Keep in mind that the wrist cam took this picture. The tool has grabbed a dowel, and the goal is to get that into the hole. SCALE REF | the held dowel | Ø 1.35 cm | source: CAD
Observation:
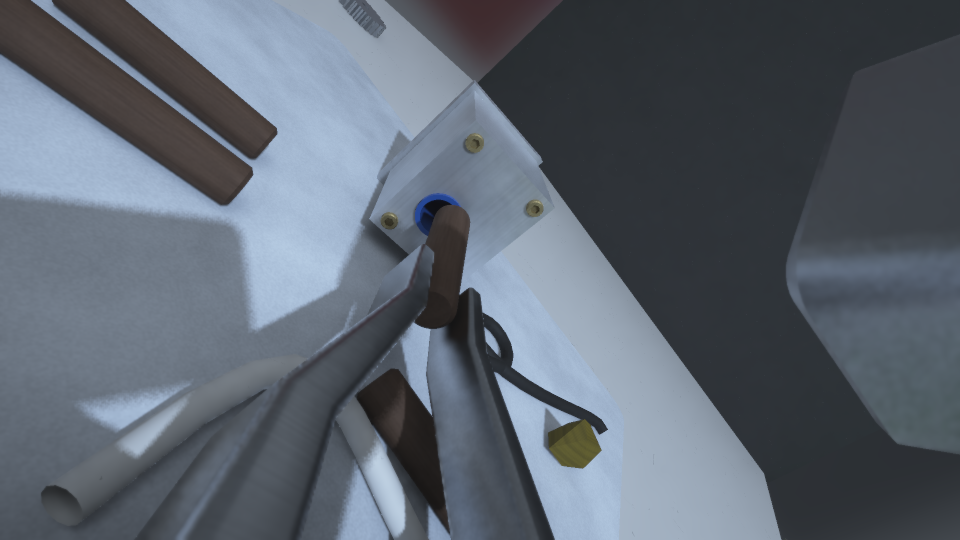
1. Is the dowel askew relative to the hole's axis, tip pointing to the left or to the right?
right

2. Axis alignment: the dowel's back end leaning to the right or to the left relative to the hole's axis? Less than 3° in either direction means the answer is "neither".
left

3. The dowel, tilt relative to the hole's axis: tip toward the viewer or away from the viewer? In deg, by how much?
away, 3°

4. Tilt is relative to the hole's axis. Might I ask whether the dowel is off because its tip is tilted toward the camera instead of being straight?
No

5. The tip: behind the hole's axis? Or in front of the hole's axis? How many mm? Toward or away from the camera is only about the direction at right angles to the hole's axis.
in front, 0.8 mm

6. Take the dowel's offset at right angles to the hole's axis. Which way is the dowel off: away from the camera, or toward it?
toward
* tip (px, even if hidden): (452, 220)
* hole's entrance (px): (438, 217)
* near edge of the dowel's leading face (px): (453, 207)
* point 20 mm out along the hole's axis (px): (435, 241)
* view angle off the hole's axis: 24°
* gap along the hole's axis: 3.6 mm
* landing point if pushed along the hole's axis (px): (452, 216)
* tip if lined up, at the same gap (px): (438, 221)
